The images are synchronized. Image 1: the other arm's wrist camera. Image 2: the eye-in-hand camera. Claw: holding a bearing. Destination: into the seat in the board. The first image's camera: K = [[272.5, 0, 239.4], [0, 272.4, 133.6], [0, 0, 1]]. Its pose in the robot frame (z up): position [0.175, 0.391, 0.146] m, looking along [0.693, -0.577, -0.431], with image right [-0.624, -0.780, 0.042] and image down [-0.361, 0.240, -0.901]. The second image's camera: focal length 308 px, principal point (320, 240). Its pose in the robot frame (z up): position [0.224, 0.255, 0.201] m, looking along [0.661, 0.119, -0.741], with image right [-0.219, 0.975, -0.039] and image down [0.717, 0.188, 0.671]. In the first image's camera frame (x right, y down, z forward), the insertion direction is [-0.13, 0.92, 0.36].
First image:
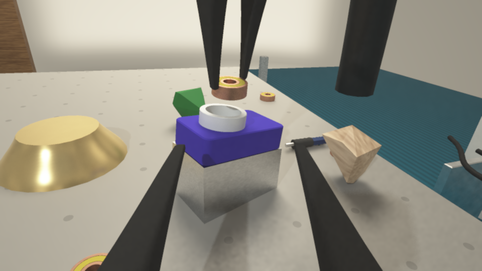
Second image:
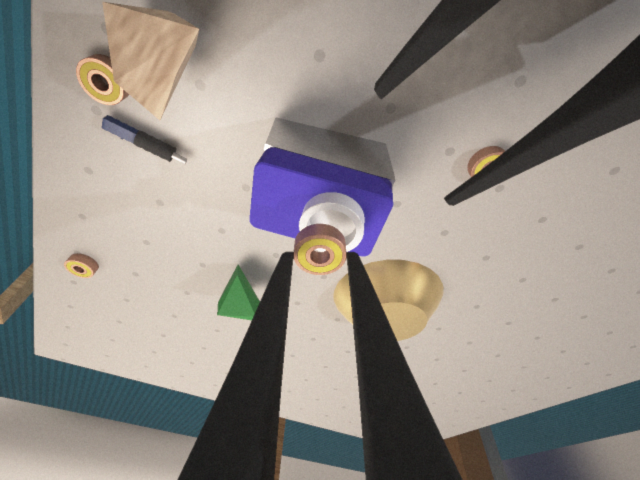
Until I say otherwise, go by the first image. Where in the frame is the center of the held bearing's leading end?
(229, 93)
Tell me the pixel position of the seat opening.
(223, 110)
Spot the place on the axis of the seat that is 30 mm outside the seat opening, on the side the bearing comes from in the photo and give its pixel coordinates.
(228, 69)
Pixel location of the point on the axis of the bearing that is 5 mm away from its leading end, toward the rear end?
(229, 87)
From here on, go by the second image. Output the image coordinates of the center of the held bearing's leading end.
(320, 244)
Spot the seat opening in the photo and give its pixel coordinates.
(330, 230)
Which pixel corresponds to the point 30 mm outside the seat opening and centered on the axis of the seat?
(323, 270)
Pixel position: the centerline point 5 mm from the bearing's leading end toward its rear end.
(320, 250)
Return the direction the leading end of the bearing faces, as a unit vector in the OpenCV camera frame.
[0.00, -0.61, 0.79]
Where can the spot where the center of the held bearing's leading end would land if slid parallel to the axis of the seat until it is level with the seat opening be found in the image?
(323, 229)
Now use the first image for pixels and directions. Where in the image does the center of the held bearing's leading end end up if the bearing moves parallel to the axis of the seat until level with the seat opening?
(227, 109)
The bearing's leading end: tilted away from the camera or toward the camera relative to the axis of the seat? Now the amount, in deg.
away, 8 degrees
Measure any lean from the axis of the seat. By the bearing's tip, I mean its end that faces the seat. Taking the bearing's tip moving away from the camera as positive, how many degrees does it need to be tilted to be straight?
-8°
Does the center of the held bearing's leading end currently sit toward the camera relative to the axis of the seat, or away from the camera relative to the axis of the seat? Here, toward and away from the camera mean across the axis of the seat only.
away
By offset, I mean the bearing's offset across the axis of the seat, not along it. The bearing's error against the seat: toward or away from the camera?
Away
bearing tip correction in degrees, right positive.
-3
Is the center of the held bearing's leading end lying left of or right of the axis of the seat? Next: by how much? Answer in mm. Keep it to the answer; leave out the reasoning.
right, 3 mm
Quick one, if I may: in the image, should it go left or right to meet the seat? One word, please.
left
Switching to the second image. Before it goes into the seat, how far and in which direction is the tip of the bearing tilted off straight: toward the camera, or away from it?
4° away from the camera
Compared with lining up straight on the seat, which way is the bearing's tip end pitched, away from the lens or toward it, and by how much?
Away from the lens, 4°
